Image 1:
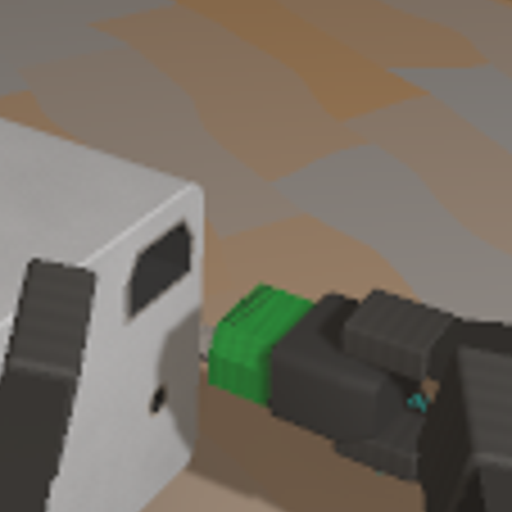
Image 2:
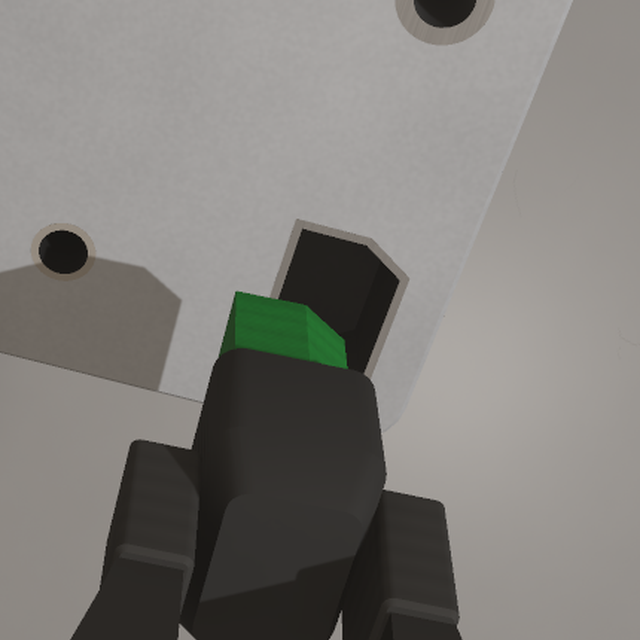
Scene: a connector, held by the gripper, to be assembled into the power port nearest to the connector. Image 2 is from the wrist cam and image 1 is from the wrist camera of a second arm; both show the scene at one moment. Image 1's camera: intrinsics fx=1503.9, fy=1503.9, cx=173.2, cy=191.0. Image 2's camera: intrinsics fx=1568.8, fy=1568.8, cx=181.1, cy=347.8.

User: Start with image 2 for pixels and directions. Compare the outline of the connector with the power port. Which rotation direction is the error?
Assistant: Counterclockwise
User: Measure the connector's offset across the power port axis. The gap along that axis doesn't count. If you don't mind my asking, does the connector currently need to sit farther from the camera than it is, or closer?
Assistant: farther
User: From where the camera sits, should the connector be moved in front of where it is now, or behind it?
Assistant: behind
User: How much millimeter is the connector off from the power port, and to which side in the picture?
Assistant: 6.9 mm to the left
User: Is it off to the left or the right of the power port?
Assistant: left
